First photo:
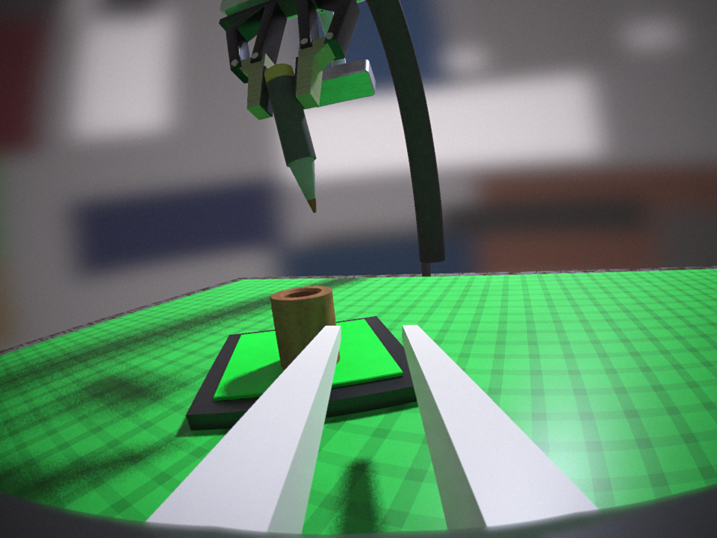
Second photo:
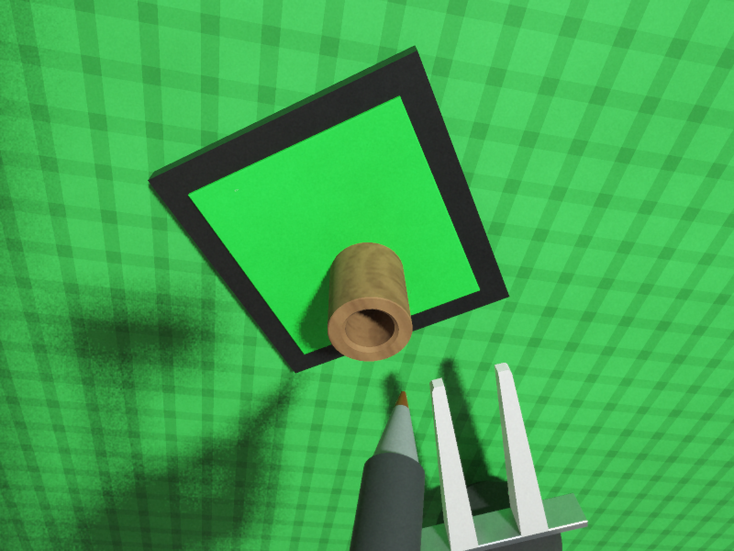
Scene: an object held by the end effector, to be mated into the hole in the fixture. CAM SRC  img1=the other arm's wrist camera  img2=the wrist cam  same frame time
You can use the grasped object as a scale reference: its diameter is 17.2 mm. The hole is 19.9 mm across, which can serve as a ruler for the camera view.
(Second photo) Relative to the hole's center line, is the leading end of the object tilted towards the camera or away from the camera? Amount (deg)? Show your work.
Leading end at [403, 392]
30 mm back along its center line: [393, 474]
If it were straight, that would be at [413, 475]
The difference has a component of 1.2 px towards the camera
At about 2.16 px/mm, that's 1.2 / 2.16 = 0.6 mm
Its rear end leans asin(0.6 / 30) = 1° that way, so its leading end points away from the camera
Answer: 1 deg away
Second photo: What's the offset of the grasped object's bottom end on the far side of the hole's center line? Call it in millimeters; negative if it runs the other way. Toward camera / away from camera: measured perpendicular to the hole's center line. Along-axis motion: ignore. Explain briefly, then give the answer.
The second photo: leading end at [403, 392], hole at [370, 331]
The first photo: leading end at [314, 212], hole at [300, 292]
Let g be the gap along the axis, d the offset away from the second photo's camera, and s the offset to the right in the second photo
s ≈ 10.0 mm
In the second photo it looks 20.3 mm out along the axis: 0.66 g + 0.75 d - 0.03 s = 20.3
In the first photo it looks 41.9 mm out along the axis: 0.98 g - 0.18 d - 0.07 s = 41.9
Solving: g = 41.8 mm, d = -9.3 mm
Answer: -9.3
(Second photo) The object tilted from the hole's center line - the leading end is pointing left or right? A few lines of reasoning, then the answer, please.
Leading end at [403, 392]
30 mm back along its center line: [393, 474]
If it were straight, that would be at [413, 475]
The difference has a component of 19.0 px left
At about 3.63 px/mm, that's 19.0 / 3.63 = 5.2 mm
Its rear end leans asin(5.2 / 30) = 10° that way, so its leading end points right
Answer: Right
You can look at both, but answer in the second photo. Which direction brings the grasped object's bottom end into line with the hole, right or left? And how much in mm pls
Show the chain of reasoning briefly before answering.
Leading end at [403, 392], hole at [370, 331]
Gap along the axis ≈ 41.7 mm
Pushed straight in, it lands at [393, 311]
Its miss has a component of 25.3 px right
Scale that way ≈ 2.54 px/mm
Offset = 25.3 / 2.54 = 10.0 mm
Answer: 10.0 mm left
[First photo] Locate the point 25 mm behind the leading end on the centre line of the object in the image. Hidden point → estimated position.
[303, 169]
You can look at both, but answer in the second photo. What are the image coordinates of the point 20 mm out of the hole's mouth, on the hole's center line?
[372, 367]
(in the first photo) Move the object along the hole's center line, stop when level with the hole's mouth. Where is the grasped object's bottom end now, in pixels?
[323, 287]
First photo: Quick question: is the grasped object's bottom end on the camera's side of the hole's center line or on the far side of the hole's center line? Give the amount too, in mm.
5.6 mm to the far side
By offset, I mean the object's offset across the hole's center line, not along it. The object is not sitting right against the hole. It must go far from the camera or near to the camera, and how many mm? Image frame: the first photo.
Near to the camera, by 5.6 mm.
